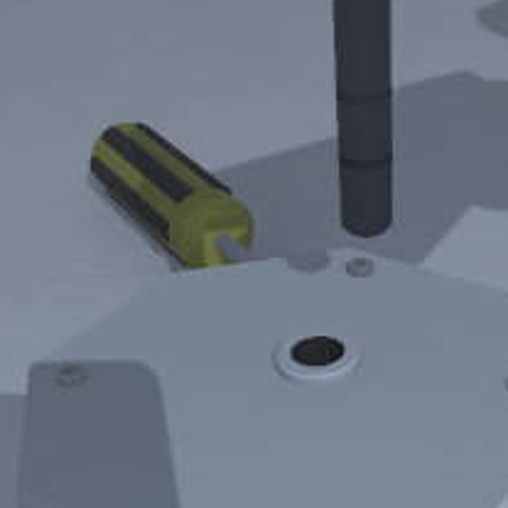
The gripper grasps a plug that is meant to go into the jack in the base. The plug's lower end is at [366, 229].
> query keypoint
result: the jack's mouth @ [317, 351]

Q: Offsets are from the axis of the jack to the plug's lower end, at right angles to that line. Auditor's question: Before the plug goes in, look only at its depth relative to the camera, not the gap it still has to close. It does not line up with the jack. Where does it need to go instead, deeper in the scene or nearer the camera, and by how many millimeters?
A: Nearer the camera, 3 mm

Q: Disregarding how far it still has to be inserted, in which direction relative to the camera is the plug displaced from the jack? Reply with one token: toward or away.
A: away

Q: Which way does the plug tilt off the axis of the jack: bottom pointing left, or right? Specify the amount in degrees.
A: Left, 1°

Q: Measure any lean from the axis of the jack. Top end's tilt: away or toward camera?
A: away

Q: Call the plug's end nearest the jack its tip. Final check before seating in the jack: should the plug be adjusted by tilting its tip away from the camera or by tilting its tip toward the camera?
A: It should be adjusted by tilting its tip 3° away from the camera.
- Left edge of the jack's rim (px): [290, 353]
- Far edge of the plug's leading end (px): [366, 222]
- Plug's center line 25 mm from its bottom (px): [362, 17]
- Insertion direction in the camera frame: [0.08, 0.80, 0.60]
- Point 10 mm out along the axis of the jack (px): [312, 283]
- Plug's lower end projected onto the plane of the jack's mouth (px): [371, 334]
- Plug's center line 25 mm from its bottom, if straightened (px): [357, 21]
